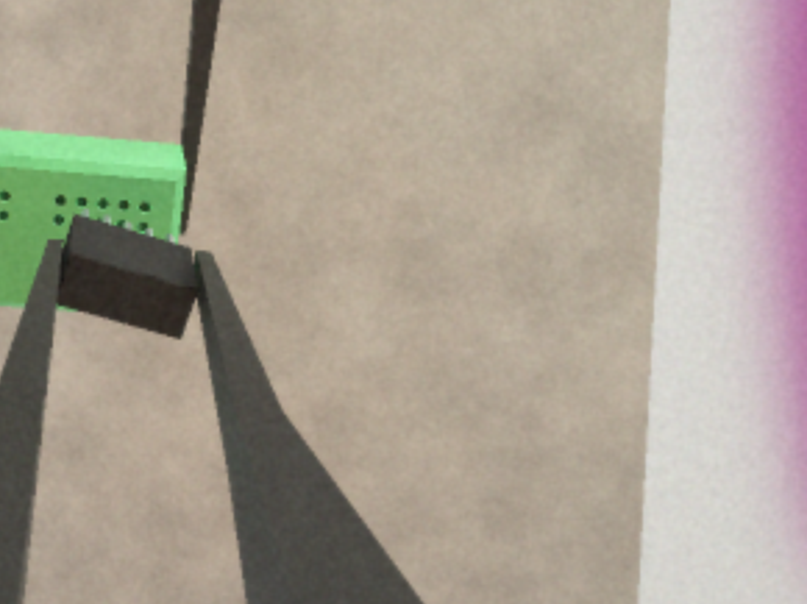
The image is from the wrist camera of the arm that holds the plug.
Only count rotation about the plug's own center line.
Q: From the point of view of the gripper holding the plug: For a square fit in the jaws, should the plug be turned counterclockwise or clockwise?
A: Counterclockwise
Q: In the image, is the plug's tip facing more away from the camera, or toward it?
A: Away
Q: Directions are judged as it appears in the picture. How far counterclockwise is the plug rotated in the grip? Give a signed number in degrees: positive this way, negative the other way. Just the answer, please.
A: -12
